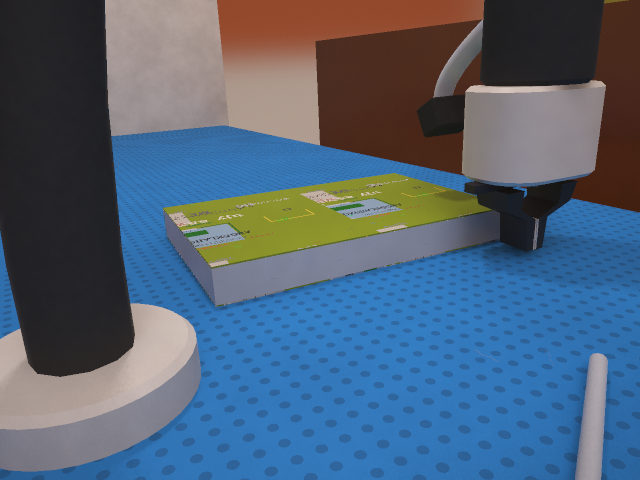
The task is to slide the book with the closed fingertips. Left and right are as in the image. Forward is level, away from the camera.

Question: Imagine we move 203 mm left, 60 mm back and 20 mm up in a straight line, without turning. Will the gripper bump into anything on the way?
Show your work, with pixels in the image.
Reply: Path of the gripper's tip: (520, 244) to (196, 261)
Height above the table: 5 mm to 25 mm
After 81 mm, a finger hits the book at (401, 228).
Answer: Yes.
